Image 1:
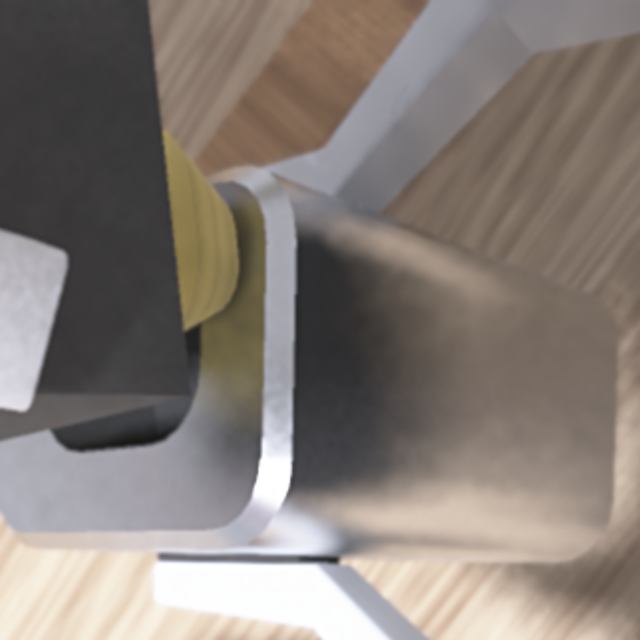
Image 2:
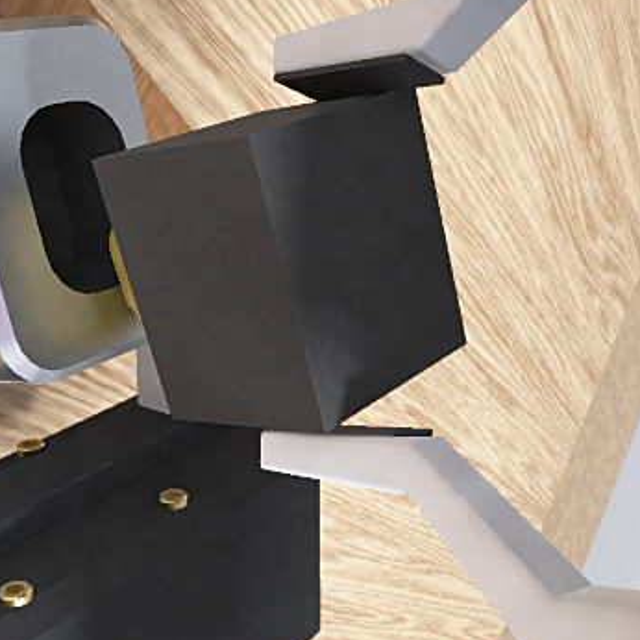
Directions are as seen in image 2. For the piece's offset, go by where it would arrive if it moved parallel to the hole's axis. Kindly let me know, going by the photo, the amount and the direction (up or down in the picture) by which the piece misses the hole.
Down, 9.8 mm
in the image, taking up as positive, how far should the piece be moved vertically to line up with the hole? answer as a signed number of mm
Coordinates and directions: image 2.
+9.8 mm
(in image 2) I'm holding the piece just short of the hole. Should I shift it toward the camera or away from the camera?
I should shift it toward the camera.
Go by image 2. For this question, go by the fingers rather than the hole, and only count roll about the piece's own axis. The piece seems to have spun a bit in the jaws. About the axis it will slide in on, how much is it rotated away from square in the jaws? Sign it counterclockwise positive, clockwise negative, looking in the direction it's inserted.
25°
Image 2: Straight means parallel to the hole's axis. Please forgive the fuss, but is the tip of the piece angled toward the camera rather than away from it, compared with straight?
No
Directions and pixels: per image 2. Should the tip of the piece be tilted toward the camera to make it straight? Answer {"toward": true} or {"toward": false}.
{"toward": true}
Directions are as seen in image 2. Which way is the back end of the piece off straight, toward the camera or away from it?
Toward the camera, by 7°.
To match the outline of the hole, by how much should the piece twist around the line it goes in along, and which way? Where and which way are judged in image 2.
Clockwise, 3°.
